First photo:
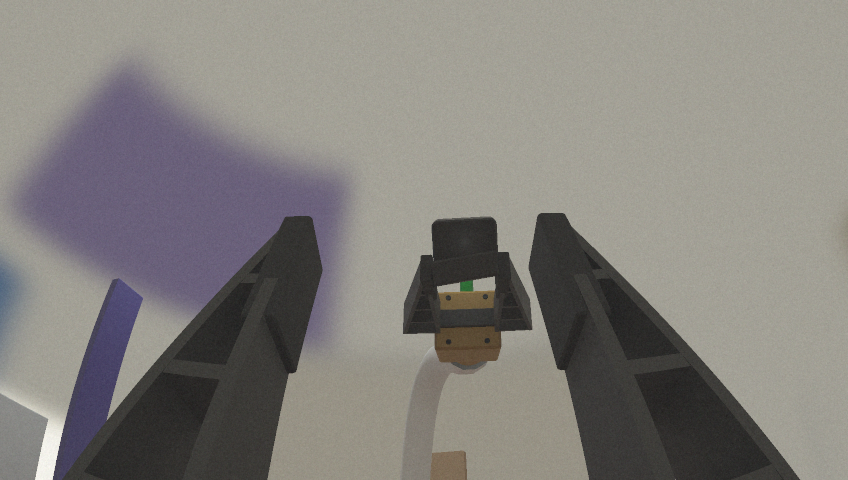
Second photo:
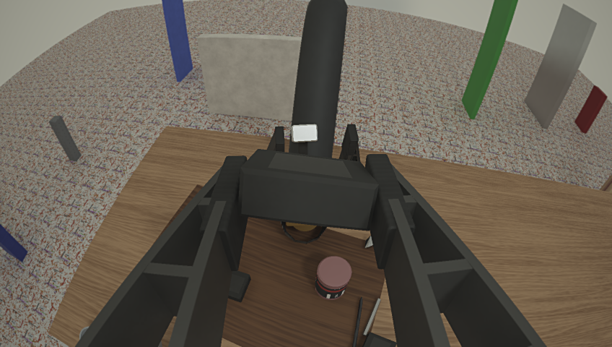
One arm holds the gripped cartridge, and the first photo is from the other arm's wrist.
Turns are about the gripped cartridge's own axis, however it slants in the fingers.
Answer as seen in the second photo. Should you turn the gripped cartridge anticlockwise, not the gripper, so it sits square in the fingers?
Yes
